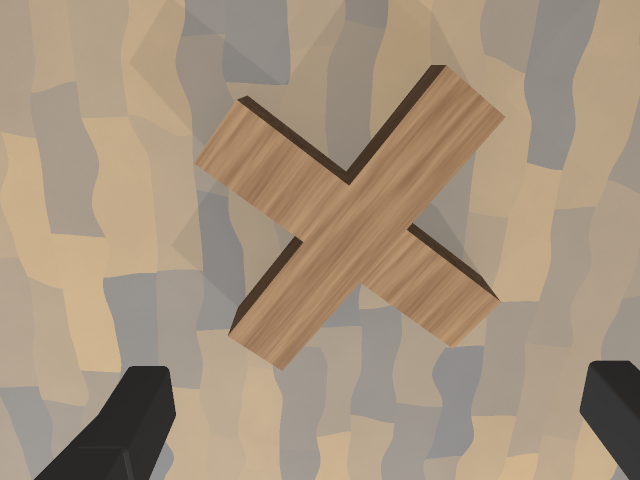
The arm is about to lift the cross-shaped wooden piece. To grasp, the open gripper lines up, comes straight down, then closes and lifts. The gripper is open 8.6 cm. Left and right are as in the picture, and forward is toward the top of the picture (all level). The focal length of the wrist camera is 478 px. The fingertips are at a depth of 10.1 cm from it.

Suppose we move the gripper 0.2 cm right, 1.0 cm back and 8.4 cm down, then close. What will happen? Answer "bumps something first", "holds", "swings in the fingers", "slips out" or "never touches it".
never touches it
